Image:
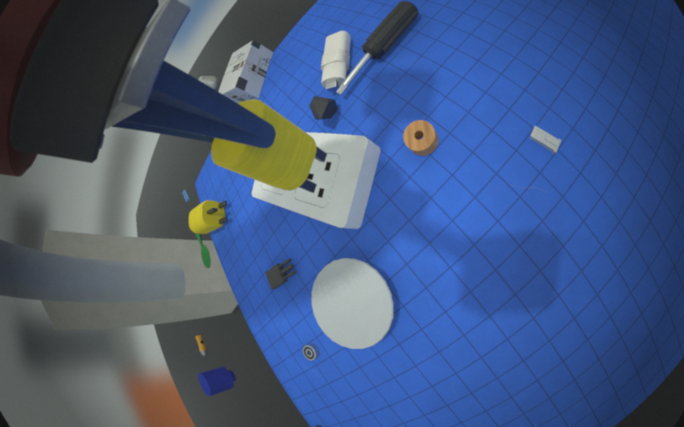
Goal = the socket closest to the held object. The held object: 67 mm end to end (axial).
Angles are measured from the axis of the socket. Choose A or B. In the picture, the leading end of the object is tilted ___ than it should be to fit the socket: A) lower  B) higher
A
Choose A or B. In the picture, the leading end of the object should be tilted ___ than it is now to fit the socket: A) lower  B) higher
B
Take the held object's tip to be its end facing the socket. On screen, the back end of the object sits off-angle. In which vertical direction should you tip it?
Down
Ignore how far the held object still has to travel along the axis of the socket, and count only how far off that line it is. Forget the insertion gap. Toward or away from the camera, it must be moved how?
Away from the camera
